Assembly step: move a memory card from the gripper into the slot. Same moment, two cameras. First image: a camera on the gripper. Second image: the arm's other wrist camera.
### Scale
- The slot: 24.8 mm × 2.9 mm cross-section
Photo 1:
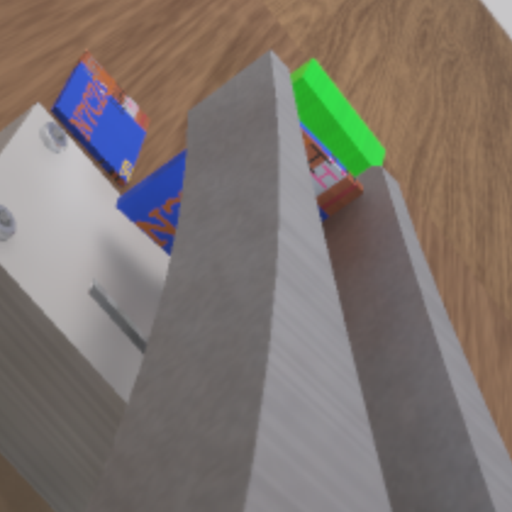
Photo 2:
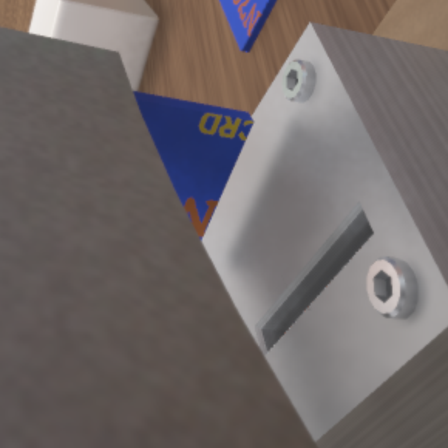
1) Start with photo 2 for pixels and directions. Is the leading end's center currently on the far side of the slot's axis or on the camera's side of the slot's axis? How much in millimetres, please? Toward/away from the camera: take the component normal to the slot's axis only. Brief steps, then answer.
Photo 2: leading end at [220, 189], slot at [307, 285]
Photo 1: leading end at [165, 248], slot at [146, 347]
Let g be the gap along the axis, d the offset away from photo 2's camera, and s the offset downward in photo 2
s ≈ -9.8 mm
In photo 2 it looks 11.1 mm out along the axis: 0.85 g + 0.53 d + 0.03 s = 11.1
In photo 1 it looks -11.3 mm across the axis (down is positive): -0.96 d - 0.27 s = -11.3
Solving: g = 4.3 mm, d = 14.5 mm
Final answer: Far side, 14.5 mm
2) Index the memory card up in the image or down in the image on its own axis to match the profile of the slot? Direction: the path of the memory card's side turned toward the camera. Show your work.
Across its leading end, its midline runs from [191, 255] to [252, 116]
Matched to the slot, that would run from [187, 240] to [258, 130]
So it's rolled about 12° up in the image
Final answer: Down
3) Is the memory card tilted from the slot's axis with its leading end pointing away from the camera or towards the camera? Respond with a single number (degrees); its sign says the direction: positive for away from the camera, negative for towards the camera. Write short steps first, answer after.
If it were straight, the memory card would be seen about 64° from end-on
It's seen about 64° from end-on
Its back end leans 64 - 64 = 0°
Final answer: 0
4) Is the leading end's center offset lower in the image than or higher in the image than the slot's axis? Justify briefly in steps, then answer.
Leading end at [220, 189], slot at [307, 285]
Gap along the axis ≈ 4.4 mm
Pushed straight in, it lands at [250, 194]
Its miss has a component of 81.3 px up in the image
Scale that way ≈ 8.33 px/mm
Offset = 81.3 / 8.33 = 9.8 mm
Final answer: Higher
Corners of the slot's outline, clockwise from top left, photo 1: [95, 282], [200, 399], [197, 412], [90, 293]
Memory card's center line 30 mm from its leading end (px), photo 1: [307, 148]
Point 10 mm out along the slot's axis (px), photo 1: [196, 313]
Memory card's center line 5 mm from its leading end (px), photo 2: [186, 183]
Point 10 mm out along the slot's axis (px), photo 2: [226, 274]
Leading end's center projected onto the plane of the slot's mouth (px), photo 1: [144, 262]
